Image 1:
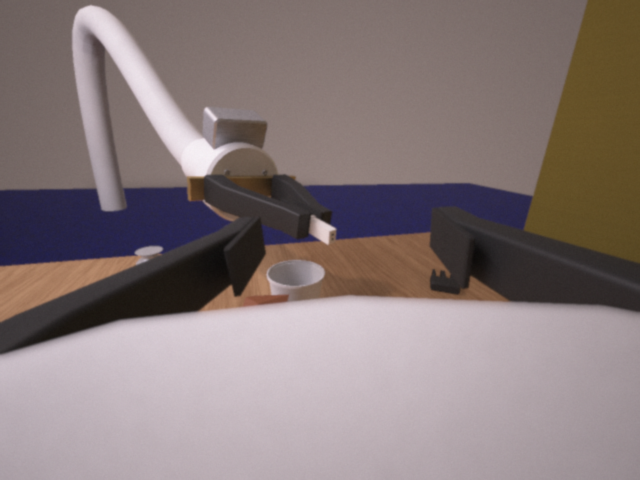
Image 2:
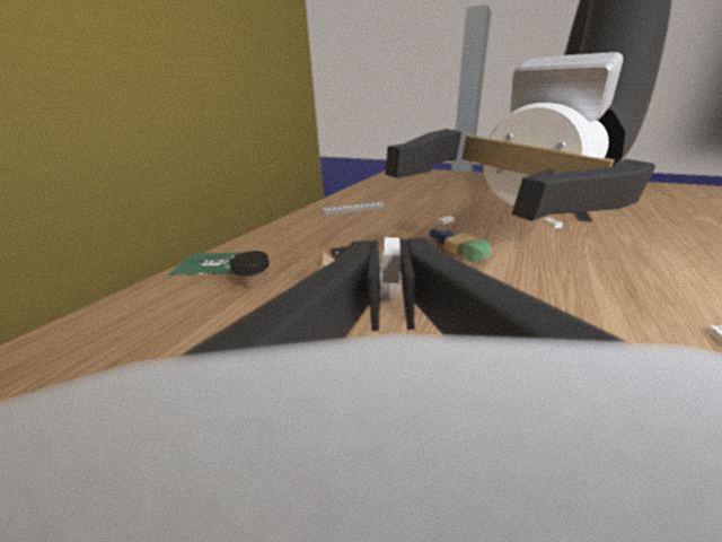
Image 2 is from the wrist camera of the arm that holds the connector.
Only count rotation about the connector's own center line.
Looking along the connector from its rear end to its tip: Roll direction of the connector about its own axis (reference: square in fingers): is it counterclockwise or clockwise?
Clockwise
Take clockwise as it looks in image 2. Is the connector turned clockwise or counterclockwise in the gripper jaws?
Clockwise
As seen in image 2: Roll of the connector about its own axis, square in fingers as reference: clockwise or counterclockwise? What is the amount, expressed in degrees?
Clockwise, 6 deg
